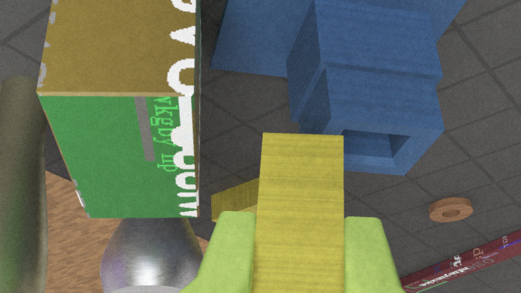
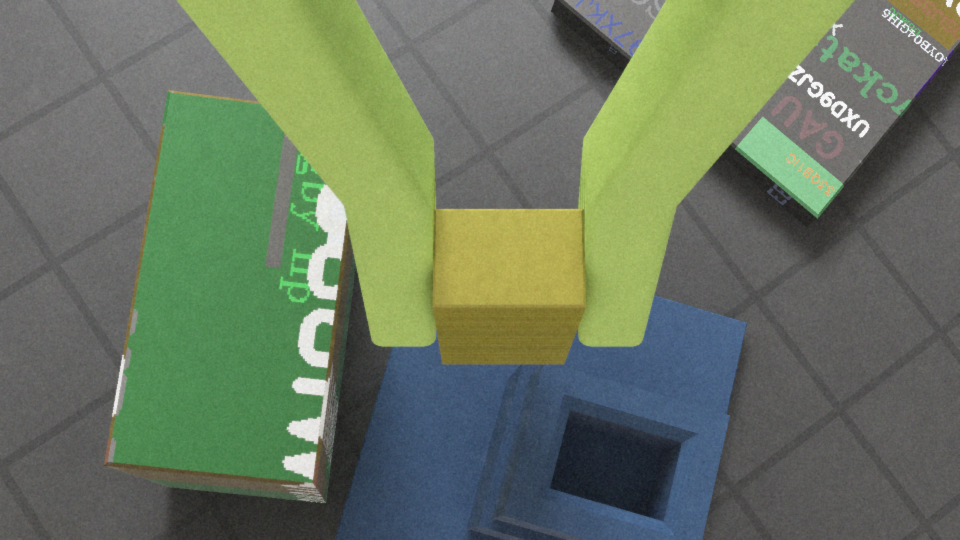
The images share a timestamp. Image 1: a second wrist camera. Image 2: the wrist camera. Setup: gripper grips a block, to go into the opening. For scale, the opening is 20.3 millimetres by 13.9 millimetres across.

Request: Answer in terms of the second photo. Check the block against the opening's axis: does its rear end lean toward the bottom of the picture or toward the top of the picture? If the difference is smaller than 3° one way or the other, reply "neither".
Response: neither
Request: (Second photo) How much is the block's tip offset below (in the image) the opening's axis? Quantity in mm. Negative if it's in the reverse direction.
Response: -22
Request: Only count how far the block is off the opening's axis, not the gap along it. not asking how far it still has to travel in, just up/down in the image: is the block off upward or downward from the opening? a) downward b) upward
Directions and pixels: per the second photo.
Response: b
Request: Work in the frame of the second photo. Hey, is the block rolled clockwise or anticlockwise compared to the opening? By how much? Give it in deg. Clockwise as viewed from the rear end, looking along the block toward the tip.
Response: anticlockwise, 15.5°
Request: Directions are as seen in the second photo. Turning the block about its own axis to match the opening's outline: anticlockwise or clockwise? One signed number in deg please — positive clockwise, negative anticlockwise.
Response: 15.5
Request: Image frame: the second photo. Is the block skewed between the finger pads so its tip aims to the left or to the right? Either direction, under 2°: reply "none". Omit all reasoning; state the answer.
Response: none
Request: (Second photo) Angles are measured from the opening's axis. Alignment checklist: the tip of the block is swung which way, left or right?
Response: right
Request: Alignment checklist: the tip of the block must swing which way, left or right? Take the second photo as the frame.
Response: left
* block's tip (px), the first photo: (302, 147)
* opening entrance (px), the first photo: (370, 149)
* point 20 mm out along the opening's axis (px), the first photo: (379, 211)
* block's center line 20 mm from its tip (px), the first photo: (299, 218)
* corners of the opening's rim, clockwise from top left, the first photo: (345, 133), (412, 140), (393, 163), (329, 157)
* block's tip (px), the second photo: (503, 324)
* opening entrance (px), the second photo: (619, 464)
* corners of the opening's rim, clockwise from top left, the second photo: (571, 408), (685, 441), (666, 521), (551, 487)
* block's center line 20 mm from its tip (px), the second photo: (505, 296)
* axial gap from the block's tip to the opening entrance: 11 mm
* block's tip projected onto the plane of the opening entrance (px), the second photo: (495, 336)
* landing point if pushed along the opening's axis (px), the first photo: (299, 111)
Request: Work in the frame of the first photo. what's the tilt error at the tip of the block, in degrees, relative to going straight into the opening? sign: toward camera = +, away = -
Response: -2.2°
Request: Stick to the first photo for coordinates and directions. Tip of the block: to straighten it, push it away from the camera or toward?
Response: Toward
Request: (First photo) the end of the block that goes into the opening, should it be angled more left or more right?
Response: left
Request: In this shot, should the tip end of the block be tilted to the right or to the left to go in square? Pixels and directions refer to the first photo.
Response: It should be tilted to the left.
